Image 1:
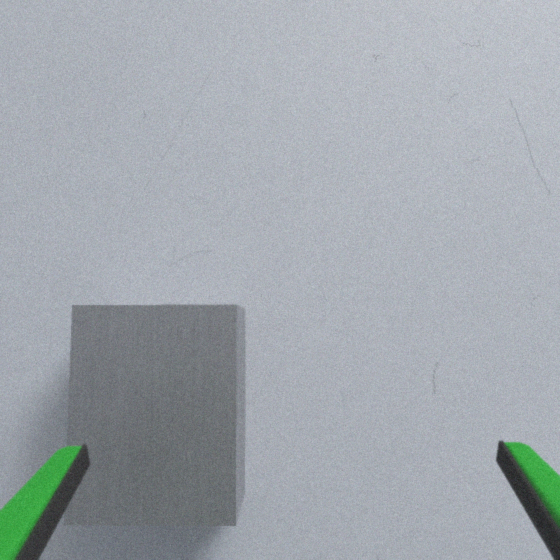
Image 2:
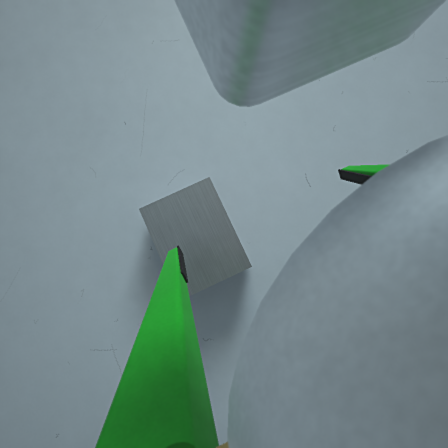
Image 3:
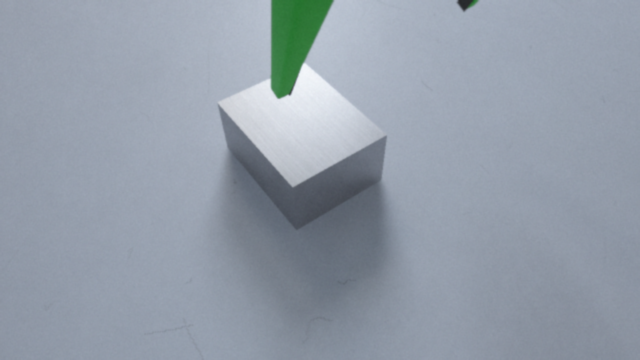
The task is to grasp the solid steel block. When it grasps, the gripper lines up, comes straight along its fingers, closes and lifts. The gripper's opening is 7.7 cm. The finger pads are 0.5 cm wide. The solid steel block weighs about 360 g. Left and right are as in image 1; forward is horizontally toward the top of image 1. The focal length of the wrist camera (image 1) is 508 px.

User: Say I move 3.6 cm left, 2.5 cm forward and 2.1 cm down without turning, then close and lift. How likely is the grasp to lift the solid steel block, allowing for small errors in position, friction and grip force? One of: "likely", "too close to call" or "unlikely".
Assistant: too close to call
